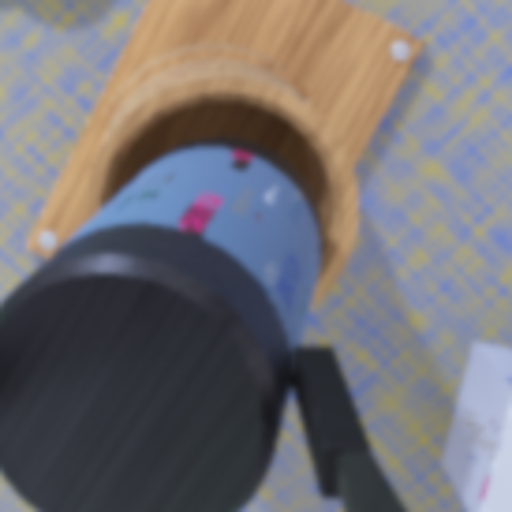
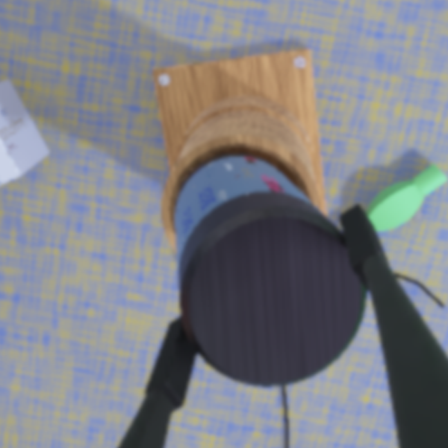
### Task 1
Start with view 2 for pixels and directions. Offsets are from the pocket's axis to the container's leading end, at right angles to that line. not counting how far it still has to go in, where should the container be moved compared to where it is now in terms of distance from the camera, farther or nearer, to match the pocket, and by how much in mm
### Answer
farther, 2.5 mm
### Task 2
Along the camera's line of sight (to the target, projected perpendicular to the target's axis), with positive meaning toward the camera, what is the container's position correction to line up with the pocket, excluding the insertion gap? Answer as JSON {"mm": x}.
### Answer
{"mm": -2.5}
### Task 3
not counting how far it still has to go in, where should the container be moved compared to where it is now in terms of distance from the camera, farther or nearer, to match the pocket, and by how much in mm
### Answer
farther, 2.5 mm
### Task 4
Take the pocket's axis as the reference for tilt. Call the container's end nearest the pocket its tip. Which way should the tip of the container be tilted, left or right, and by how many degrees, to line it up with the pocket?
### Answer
Right, 8 degrees
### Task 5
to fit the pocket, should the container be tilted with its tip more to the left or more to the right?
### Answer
right
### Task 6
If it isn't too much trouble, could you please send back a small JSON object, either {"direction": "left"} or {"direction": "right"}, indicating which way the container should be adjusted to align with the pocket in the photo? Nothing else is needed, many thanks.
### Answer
{"direction": "right"}
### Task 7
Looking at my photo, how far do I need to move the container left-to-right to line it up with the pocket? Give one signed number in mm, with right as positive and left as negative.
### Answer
+2.8 mm
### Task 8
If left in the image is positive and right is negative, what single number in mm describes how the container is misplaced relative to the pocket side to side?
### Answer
+2.8 mm
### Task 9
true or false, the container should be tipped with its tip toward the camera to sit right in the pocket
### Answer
true
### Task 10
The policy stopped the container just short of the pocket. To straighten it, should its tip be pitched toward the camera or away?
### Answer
Its tip should be pitched toward the camera.
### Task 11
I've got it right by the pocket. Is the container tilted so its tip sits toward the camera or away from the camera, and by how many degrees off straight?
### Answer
Tip away from the camera, 8°
